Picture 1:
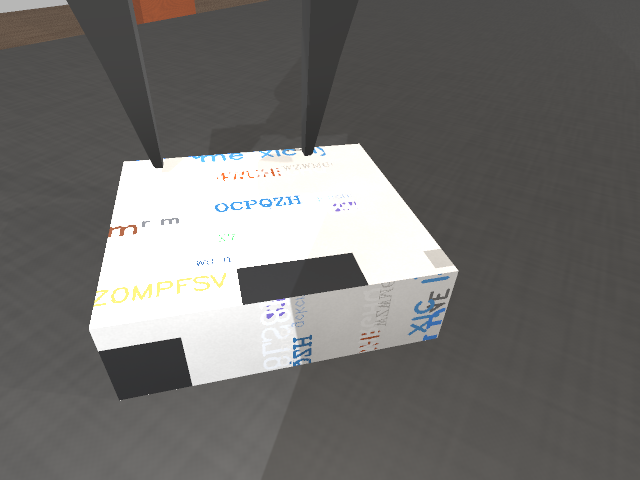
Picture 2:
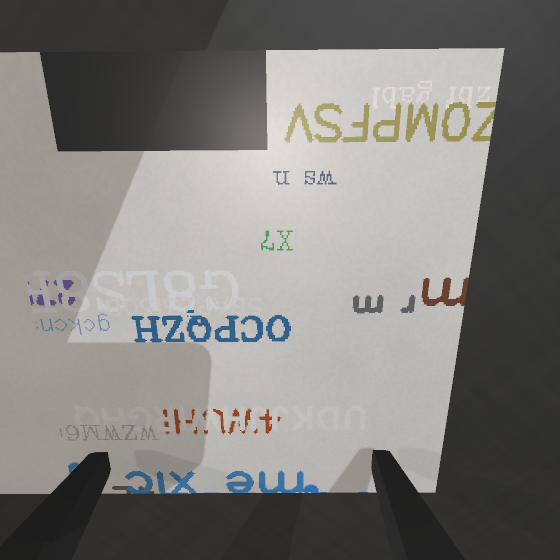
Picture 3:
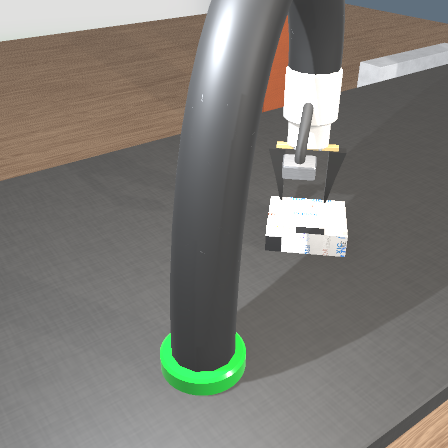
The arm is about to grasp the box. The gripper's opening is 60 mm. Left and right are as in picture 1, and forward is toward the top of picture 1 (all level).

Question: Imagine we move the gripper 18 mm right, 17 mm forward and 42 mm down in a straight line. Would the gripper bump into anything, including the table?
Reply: Yes.
